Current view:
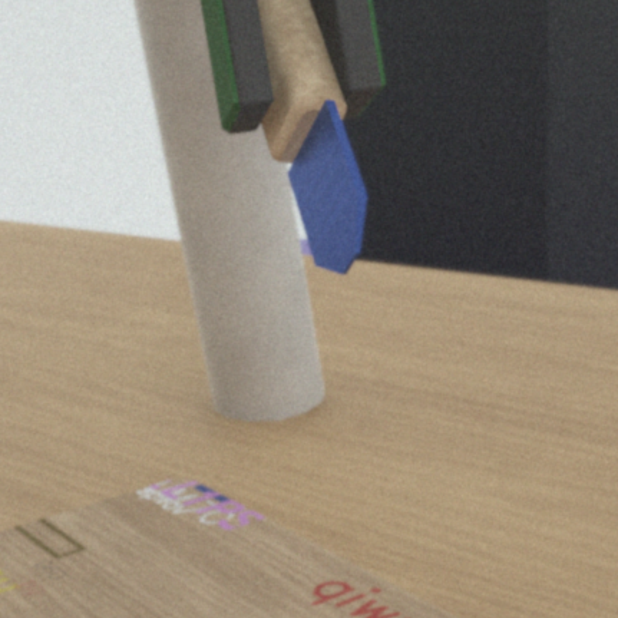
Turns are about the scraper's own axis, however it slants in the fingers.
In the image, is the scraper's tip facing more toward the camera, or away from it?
toward

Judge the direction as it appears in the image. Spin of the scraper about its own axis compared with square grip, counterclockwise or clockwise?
clockwise

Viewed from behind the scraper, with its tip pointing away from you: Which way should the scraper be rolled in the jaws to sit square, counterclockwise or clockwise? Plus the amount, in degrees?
clockwise, 18°

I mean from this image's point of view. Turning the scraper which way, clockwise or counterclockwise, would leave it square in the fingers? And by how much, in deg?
counterclockwise, 18°
